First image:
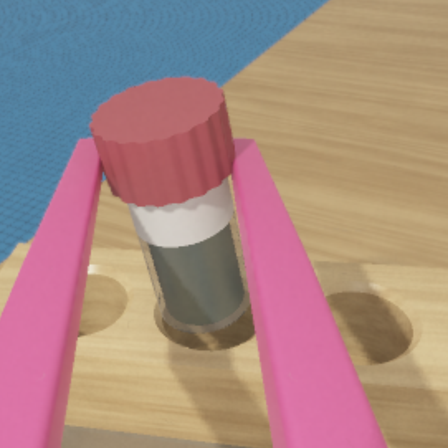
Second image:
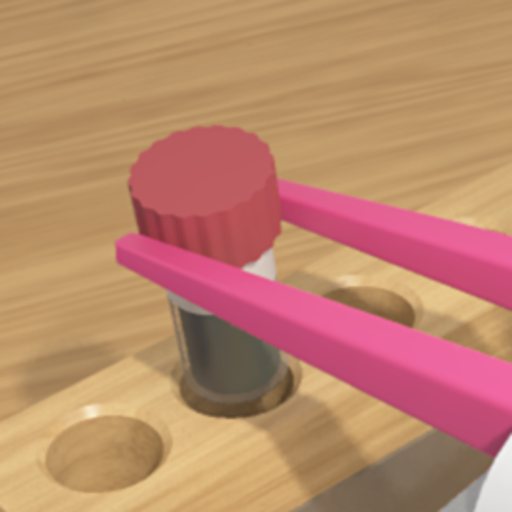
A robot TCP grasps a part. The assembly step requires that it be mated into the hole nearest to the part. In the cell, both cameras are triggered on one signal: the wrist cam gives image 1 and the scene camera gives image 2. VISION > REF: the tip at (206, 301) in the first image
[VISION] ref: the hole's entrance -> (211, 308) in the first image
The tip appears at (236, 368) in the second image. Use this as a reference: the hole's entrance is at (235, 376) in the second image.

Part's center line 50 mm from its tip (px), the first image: (160, 122)
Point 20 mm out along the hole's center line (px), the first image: (206, 242)
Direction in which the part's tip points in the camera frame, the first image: [0.22, 0.84, 0.50]
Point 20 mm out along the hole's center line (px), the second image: (229, 300)
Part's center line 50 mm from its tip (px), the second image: (202, 184)
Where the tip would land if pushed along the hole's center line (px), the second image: (237, 381)
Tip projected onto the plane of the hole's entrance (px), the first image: (207, 313)

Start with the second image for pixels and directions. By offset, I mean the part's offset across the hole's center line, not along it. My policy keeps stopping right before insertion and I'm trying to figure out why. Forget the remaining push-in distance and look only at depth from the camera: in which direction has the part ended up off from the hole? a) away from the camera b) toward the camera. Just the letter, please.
b

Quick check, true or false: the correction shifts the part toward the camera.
False

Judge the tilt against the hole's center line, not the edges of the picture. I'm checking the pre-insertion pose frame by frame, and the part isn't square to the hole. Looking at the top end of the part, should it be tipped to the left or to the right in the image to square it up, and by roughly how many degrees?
To the right, about 4°

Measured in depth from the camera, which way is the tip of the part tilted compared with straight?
Away from the camera

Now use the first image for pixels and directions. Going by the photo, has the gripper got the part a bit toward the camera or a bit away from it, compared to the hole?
A bit toward the camera, 2 mm.
